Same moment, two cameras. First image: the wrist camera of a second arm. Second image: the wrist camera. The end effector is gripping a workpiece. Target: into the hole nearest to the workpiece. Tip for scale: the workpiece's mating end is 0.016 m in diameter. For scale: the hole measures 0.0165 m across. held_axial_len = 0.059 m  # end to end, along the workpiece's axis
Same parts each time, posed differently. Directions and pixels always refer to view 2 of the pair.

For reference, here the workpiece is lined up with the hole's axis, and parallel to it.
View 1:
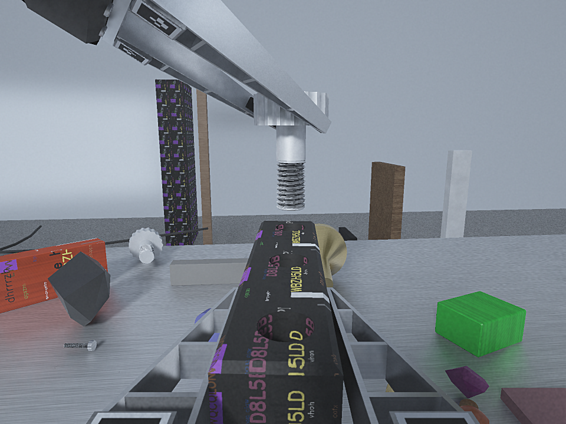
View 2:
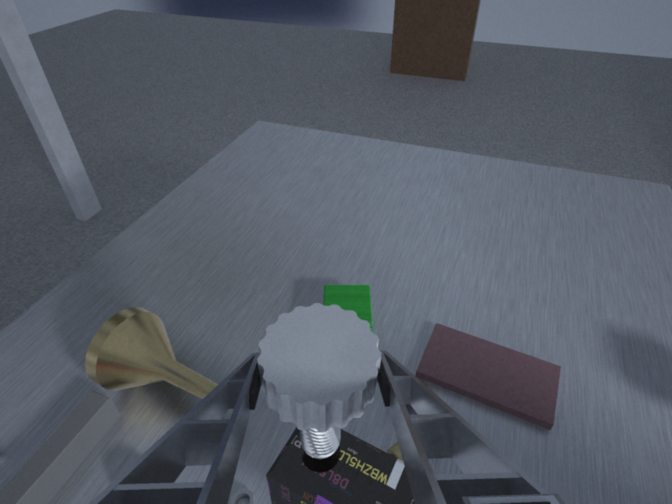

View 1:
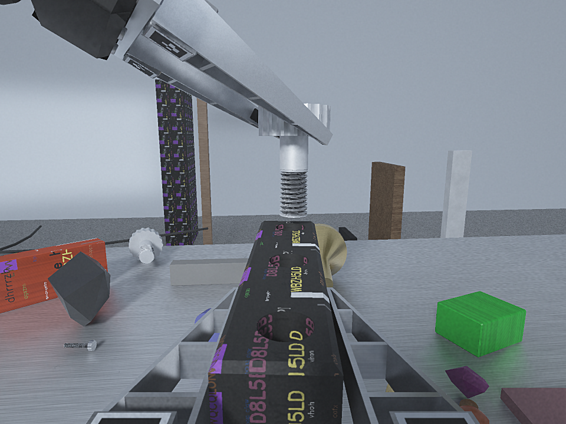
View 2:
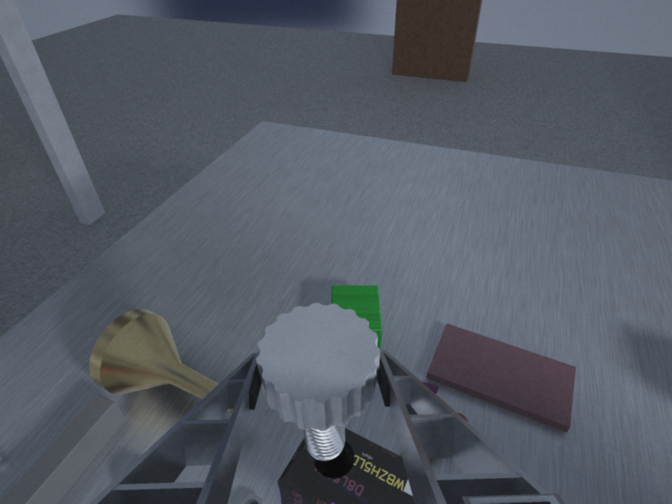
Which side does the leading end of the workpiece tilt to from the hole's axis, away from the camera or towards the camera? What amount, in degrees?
towards, 1 deg
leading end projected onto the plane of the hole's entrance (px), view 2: (325, 448)
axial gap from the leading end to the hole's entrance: 5.4 mm
